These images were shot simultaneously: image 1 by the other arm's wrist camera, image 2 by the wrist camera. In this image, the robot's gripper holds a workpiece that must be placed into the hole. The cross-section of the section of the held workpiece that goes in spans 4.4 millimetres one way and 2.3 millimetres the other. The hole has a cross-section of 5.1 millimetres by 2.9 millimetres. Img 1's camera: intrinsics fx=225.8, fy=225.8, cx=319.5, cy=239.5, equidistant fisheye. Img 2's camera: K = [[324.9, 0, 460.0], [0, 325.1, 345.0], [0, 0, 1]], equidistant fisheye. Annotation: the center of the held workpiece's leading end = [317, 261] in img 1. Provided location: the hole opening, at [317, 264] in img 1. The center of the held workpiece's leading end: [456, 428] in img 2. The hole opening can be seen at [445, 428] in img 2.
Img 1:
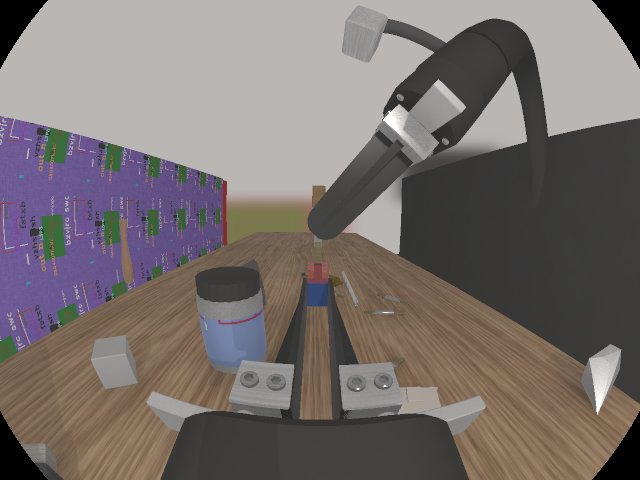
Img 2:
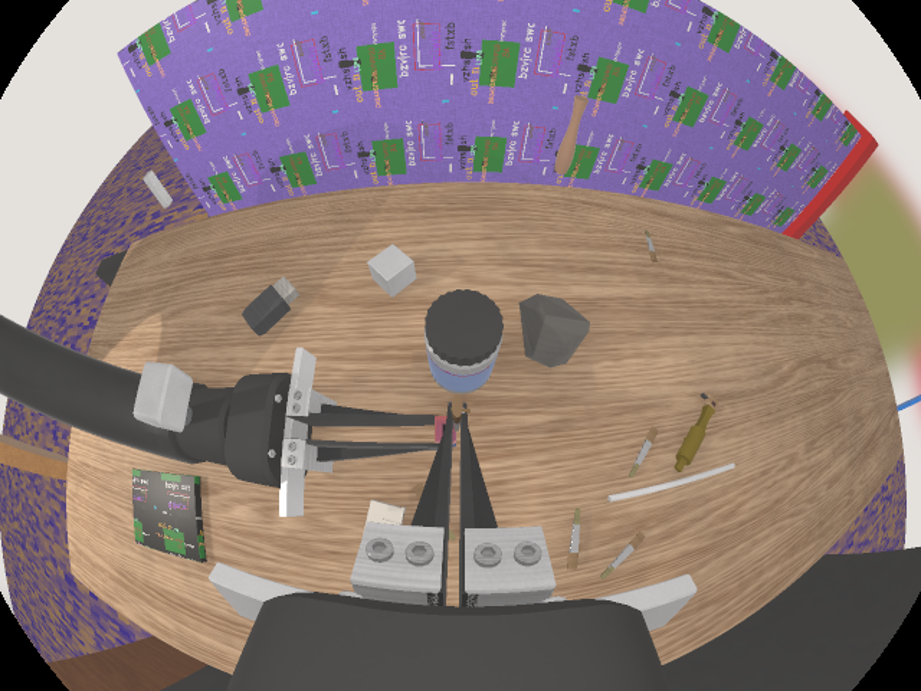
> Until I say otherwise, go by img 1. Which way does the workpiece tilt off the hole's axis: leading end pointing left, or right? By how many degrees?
0°
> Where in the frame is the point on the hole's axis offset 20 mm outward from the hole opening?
[318, 232]
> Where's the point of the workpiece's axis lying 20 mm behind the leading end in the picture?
[318, 231]
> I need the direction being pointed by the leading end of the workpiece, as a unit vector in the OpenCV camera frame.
[-0.02, 0.99, 0.14]
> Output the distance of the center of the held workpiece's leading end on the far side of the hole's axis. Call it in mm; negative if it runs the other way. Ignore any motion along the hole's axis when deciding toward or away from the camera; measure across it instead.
5.6
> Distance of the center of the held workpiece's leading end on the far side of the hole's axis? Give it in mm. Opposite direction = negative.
5.6
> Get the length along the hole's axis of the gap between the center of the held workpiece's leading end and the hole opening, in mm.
0.2
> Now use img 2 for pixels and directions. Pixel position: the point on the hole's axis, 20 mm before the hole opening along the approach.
[444, 421]
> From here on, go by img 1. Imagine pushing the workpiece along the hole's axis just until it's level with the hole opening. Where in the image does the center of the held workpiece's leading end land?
[317, 261]
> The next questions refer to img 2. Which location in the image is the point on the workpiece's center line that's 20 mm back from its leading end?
[456, 420]
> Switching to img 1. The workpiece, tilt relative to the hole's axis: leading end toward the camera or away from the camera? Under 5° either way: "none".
none
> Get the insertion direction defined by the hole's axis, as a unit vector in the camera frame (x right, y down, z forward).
[-0.02, 0.99, 0.14]
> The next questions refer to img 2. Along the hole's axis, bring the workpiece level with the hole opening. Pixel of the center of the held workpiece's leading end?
[456, 428]
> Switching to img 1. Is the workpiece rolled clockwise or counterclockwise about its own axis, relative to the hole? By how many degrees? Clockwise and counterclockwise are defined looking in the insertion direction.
Hard to tell from this view: probably between 9° clockwise and 29° counterclockwise. A closer look or another angle would help.
